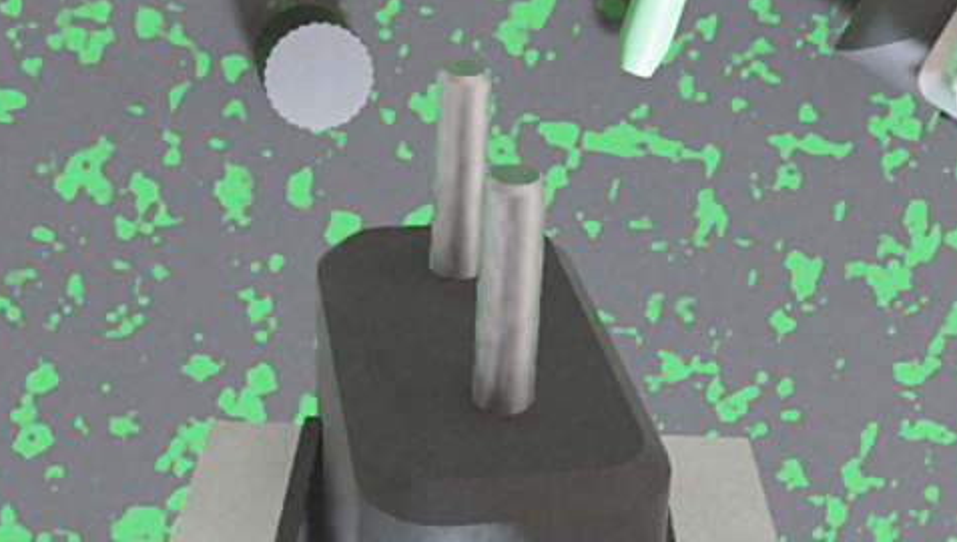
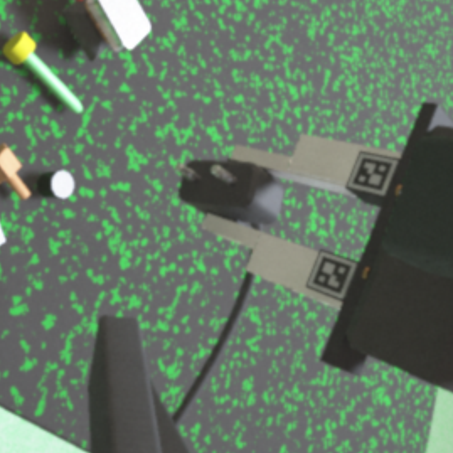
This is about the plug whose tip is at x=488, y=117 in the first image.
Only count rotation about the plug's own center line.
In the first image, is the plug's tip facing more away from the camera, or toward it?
Toward
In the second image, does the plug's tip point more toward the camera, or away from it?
Toward
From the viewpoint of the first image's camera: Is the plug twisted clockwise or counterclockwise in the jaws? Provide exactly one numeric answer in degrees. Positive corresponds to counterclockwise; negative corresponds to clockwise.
11.7
